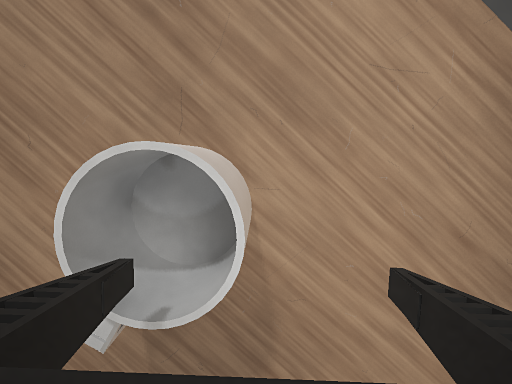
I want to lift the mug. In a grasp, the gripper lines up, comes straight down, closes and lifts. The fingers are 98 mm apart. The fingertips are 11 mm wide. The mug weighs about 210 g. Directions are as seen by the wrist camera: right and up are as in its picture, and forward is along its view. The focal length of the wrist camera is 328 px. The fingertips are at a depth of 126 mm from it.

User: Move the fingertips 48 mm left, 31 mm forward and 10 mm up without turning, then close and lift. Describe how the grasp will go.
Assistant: It's held firmly, and lifts cleanly.
